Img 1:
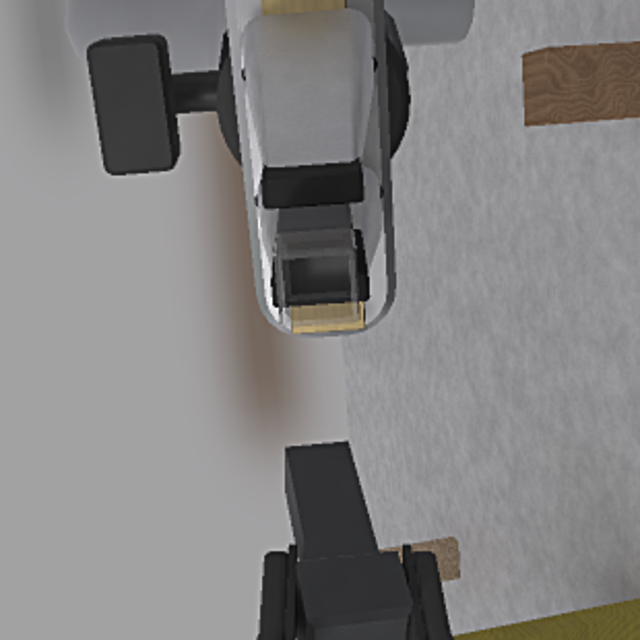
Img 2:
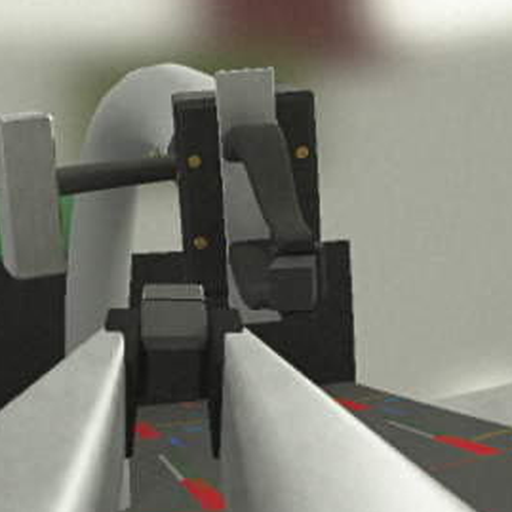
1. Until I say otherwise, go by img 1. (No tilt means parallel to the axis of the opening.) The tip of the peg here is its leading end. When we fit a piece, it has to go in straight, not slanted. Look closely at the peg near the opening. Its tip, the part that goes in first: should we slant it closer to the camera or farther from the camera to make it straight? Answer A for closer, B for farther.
B

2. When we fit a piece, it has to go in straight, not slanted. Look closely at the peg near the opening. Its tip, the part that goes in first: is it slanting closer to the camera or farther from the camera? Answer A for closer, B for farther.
A

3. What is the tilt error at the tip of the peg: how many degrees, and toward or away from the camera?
13° toward the camera

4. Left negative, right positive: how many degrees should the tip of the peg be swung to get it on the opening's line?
9°

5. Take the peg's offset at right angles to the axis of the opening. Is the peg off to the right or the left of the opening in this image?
The left

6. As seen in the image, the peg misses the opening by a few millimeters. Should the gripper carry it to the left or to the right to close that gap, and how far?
To the right, 0.7 mm

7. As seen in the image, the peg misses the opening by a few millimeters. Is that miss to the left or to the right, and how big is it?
To the left, 0.7 mm

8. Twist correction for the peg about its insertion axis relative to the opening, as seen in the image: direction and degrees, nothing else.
counterclockwise 4°

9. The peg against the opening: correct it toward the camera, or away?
toward the camera

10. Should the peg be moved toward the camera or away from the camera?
toward the camera
